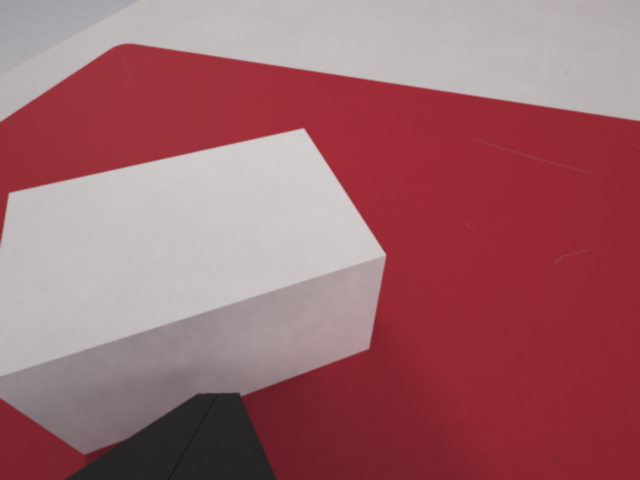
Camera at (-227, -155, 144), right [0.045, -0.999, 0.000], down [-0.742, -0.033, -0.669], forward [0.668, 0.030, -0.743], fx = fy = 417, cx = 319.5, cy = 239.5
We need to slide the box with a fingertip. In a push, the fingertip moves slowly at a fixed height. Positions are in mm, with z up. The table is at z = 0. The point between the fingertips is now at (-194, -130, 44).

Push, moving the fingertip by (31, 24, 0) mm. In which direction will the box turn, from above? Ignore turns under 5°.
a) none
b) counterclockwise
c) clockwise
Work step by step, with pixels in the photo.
The push goes from (221, 419) to (161, 302).
In the photo, it goes mostly up.
The center of mass is at (203, 277). Projected to the push's height, it's at (192, 245).
The push's line passes left of the center of mass.
Pushing up, left of the center of mass, turns it clockwise.
Answer: c

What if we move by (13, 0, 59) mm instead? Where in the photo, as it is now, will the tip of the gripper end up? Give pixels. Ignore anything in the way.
(169, 190)

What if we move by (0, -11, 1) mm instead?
(268, 419)

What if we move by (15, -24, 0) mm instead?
(325, 363)

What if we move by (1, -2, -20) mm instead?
(243, 440)

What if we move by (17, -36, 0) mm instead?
(372, 356)

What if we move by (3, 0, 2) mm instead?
(223, 401)
